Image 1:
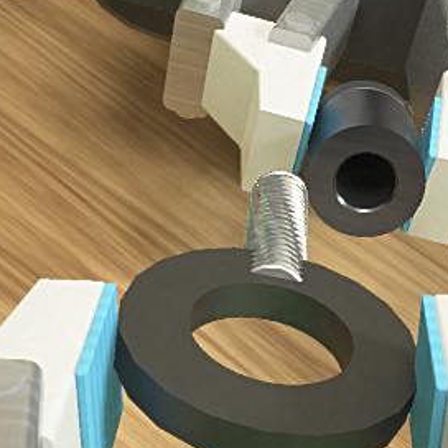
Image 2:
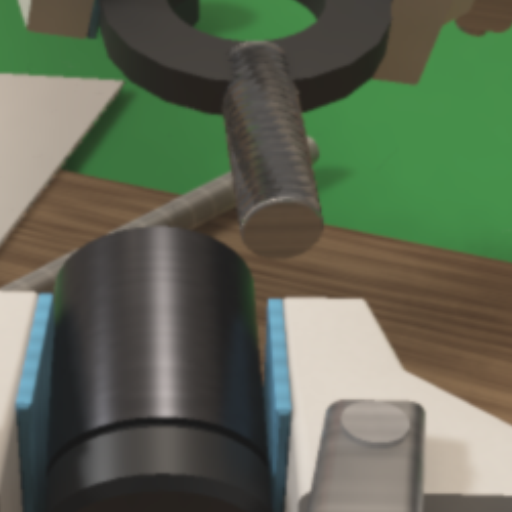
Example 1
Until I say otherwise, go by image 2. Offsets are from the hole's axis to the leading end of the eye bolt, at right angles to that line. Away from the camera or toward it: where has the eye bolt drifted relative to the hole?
Away from it
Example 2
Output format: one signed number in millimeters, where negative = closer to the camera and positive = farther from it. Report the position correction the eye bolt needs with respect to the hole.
-2.6
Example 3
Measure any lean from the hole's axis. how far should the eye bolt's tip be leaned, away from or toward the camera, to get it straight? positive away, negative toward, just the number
+4.9°
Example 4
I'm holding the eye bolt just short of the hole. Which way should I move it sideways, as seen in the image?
Left.
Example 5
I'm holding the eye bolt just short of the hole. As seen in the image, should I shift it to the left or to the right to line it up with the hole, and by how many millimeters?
To the left, 11.7 mm
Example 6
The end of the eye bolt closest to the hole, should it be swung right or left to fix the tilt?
It should be swung left.
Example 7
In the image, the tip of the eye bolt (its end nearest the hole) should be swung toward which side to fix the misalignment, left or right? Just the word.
left
